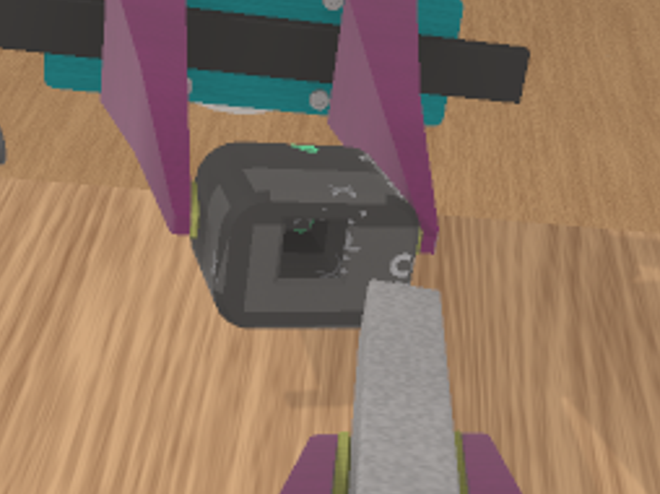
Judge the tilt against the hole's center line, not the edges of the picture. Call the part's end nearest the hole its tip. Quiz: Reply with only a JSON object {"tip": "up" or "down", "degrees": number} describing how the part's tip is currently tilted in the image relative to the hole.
{"tip": "down", "degrees": 9}

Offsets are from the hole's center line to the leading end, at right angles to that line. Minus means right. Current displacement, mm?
-4.4 mm

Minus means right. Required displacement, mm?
4.4 mm

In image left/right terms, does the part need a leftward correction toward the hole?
Yes

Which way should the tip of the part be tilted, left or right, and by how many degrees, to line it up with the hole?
Left, 18 degrees

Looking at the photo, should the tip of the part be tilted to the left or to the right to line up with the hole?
To the left.

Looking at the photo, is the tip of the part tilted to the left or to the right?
To the right.

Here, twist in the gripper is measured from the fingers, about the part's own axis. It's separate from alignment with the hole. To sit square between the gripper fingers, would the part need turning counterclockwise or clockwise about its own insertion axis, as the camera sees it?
Counterclockwise

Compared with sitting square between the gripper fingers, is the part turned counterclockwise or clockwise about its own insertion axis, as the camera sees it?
Clockwise

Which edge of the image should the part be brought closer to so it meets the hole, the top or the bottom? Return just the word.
bottom
